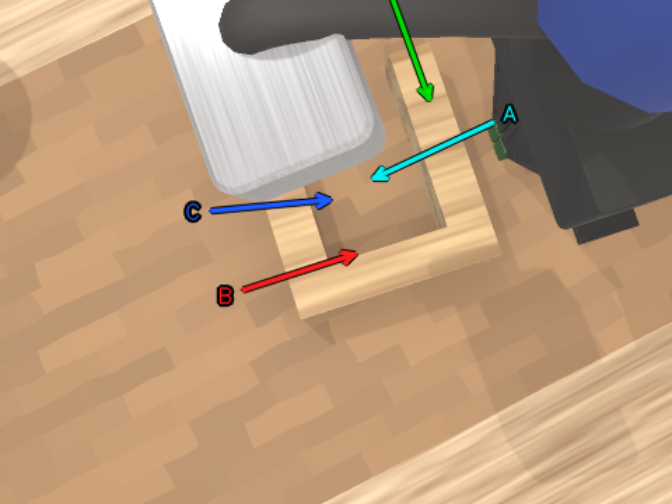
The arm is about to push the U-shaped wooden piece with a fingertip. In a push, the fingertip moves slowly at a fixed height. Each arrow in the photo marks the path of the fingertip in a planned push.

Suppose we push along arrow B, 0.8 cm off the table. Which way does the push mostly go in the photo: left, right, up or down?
right

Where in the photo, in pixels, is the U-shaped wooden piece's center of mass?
(370, 201)

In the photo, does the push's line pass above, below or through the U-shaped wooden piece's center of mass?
Below it

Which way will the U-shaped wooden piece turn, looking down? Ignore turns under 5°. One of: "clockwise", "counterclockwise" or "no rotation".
counterclockwise
